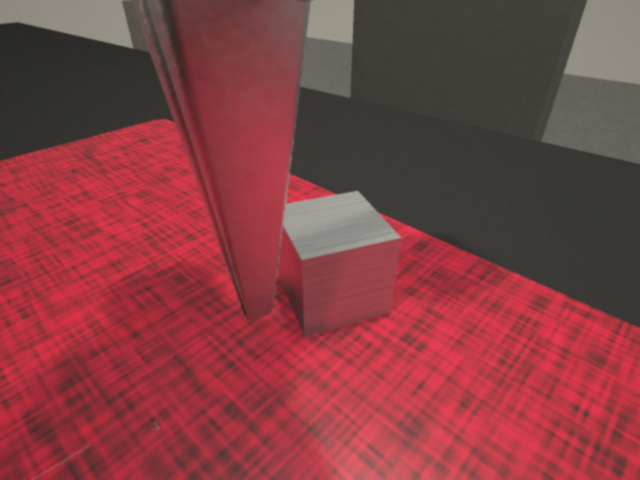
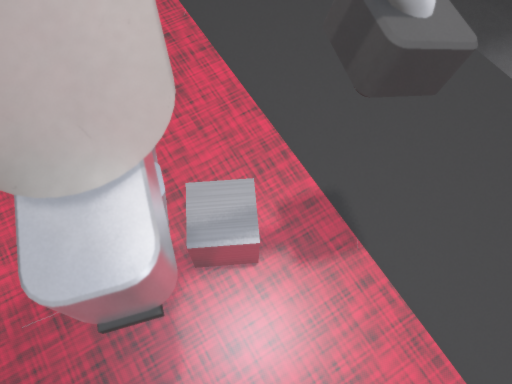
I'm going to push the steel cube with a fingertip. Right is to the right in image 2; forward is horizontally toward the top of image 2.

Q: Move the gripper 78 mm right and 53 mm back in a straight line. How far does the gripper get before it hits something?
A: About 15 mm
